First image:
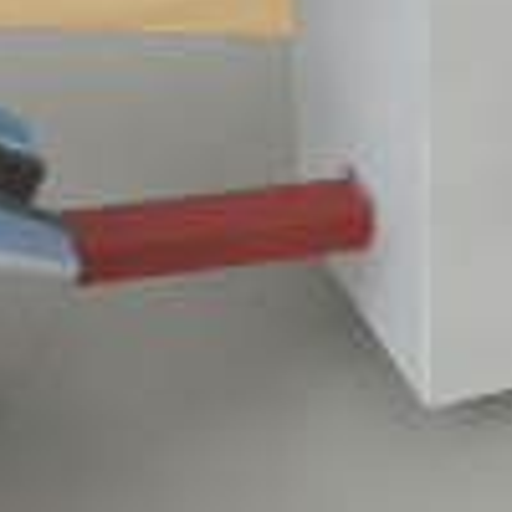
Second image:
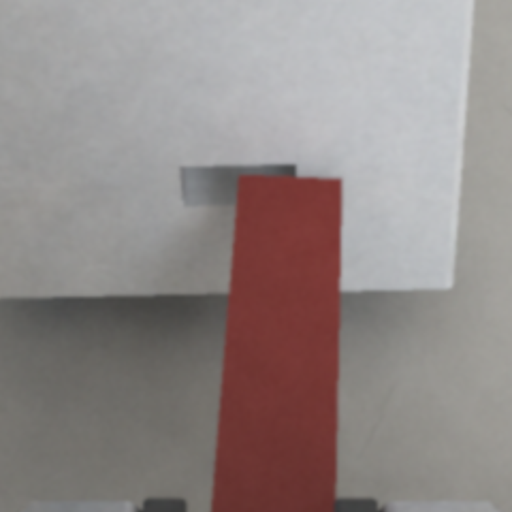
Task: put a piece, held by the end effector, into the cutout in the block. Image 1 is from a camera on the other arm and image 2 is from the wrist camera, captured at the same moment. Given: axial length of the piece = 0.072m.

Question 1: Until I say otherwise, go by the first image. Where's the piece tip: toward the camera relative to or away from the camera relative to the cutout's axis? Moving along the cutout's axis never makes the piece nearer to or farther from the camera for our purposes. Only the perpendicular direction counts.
toward

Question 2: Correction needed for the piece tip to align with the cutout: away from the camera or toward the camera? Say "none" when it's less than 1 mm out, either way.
away

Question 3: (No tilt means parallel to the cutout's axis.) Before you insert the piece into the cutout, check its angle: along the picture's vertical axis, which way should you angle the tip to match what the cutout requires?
Up

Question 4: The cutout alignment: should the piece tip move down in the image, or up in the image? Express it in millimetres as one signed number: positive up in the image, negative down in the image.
1

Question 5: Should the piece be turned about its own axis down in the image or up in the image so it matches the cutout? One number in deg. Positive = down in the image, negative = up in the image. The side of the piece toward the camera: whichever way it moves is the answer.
-2

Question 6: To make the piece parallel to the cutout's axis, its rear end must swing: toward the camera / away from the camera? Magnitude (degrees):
1° toward
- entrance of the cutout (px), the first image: (360, 198)
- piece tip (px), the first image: (359, 212)
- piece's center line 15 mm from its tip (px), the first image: (198, 232)
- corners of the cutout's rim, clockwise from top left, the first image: (345, 158), (375, 197), (376, 240), (346, 200)
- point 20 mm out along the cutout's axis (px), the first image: (153, 237)
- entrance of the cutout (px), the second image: (239, 185)
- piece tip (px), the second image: (290, 193)
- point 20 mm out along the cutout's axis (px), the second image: (236, 431)
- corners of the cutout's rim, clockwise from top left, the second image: (179, 166), (296, 163), (297, 204), (183, 206)
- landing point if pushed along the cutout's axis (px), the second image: (290, 177)
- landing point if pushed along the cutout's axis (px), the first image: (373, 209)

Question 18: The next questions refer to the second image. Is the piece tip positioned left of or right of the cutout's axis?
right
